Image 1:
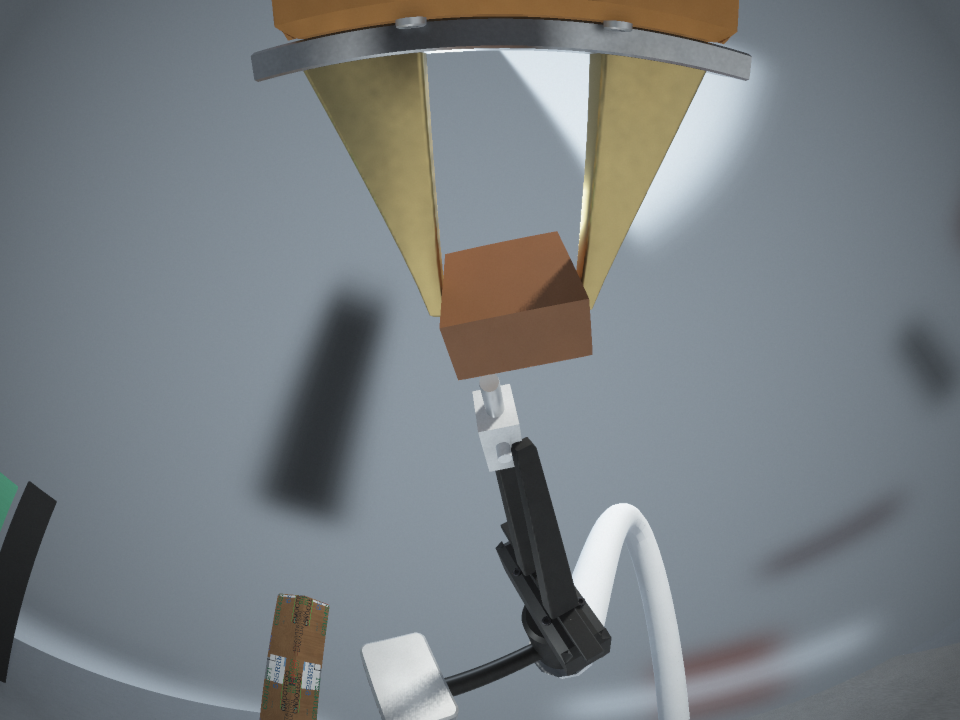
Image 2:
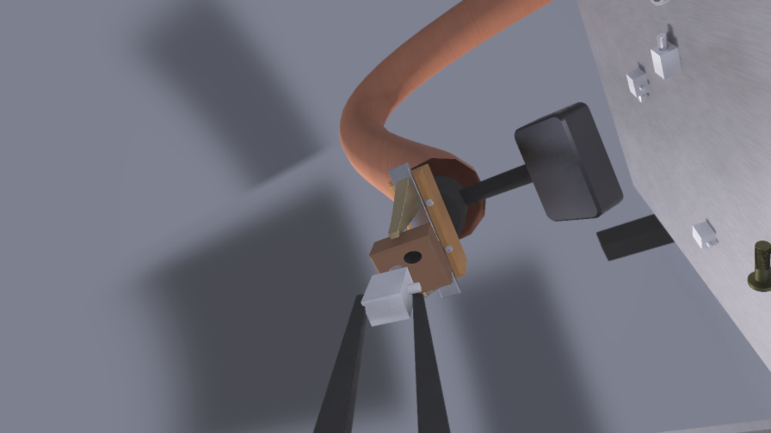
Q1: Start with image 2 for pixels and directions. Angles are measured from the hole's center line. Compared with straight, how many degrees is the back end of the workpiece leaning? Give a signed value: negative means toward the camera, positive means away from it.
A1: -2.2°
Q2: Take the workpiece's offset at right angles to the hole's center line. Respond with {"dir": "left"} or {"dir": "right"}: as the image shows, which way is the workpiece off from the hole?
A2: {"dir": "left"}
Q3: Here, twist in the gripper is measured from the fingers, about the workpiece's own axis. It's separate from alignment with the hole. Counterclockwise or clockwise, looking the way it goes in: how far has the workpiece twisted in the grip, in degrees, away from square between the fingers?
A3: counterclockwise, 18.4 degrees
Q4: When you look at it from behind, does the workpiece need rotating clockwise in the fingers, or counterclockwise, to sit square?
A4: clockwise
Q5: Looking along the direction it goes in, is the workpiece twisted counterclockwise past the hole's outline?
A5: No.
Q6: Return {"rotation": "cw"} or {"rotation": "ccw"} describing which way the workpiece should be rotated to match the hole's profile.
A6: {"rotation": "ccw"}
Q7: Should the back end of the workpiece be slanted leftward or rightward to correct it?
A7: It should be slanted rightward.
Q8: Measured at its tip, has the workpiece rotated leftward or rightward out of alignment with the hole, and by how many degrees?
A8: Rightward, 1.6°
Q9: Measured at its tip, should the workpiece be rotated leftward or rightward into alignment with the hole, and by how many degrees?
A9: Leftward, 1.6°
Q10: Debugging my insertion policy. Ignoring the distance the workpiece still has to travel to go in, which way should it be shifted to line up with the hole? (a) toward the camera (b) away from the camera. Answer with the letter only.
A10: b
